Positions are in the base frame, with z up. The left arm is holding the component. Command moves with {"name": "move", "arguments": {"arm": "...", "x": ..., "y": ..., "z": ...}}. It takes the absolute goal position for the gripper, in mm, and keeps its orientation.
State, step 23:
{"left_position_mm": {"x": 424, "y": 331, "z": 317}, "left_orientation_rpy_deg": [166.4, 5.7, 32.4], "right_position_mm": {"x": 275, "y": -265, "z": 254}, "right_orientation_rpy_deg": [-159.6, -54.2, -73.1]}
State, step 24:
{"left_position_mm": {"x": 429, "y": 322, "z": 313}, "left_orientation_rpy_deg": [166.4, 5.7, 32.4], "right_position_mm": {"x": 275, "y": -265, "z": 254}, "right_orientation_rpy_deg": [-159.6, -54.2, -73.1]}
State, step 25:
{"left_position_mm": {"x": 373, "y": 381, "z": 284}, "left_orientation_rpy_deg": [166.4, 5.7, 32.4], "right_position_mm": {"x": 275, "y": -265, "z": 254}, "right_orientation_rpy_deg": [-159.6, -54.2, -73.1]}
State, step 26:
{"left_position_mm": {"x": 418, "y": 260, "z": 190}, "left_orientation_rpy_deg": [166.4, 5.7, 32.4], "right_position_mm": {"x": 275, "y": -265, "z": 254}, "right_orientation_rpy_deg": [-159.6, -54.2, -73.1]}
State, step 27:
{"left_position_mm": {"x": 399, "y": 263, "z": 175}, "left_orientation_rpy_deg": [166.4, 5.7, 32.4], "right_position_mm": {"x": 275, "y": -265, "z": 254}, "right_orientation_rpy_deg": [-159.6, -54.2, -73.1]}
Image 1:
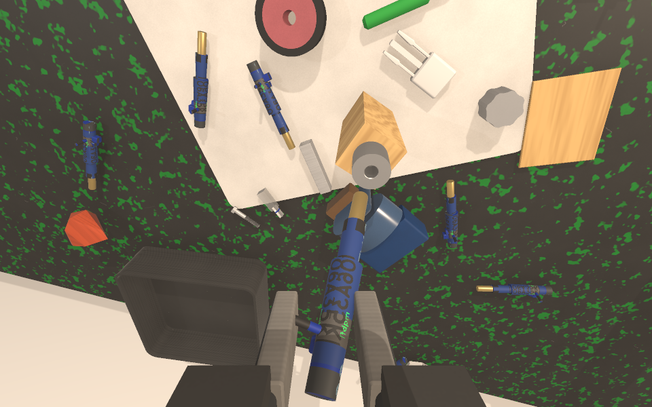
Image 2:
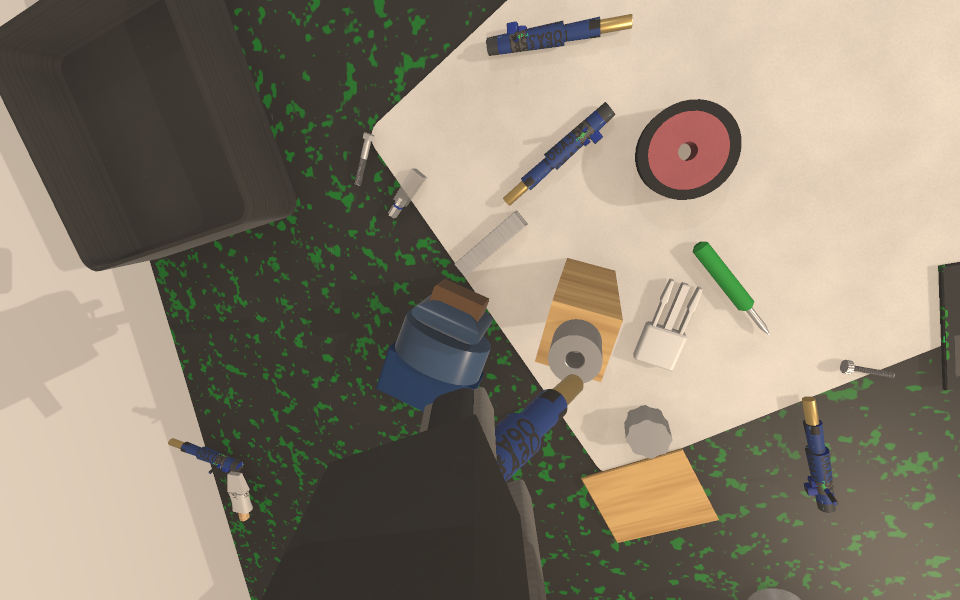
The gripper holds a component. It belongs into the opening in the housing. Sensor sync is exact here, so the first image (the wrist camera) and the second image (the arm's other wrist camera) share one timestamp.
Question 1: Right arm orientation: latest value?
[-159.6, -54.2, -73.1]
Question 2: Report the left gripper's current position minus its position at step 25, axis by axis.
{"x": 26, "y": -118, "z": -109}
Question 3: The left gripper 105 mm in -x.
{"name": "move", "arguments": {"arm": "left", "x": 294, "y": 263, "z": 175}}
